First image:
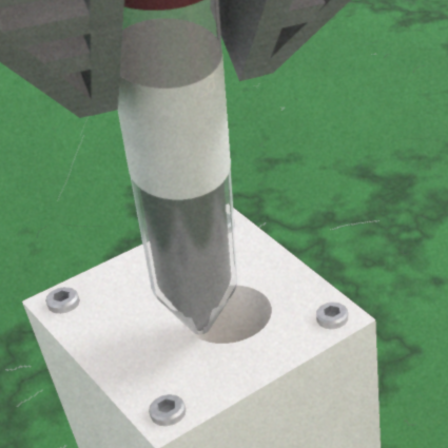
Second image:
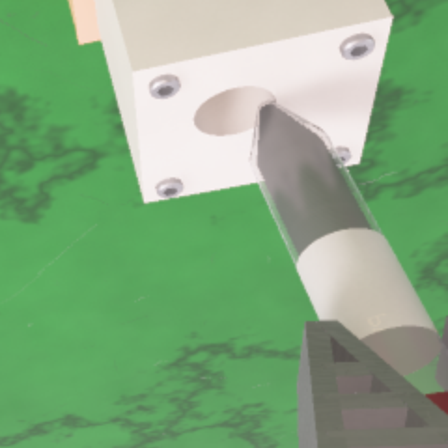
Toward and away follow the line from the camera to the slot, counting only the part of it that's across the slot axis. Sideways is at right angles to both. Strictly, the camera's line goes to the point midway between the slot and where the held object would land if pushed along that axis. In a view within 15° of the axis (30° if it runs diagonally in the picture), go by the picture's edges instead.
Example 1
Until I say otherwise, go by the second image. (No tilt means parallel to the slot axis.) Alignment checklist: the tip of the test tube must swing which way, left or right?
right
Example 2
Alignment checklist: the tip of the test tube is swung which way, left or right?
left
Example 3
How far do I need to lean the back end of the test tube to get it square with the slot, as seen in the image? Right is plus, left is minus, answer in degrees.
-4°
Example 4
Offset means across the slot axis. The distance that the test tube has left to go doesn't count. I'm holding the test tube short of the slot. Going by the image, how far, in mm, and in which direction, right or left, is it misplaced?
5.8 mm, right
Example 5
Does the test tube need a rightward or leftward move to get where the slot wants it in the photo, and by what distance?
Leftward, 5.8 mm
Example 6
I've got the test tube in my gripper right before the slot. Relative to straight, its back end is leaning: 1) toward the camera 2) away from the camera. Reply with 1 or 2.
1
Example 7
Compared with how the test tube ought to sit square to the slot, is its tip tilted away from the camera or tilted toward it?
Away from the camera
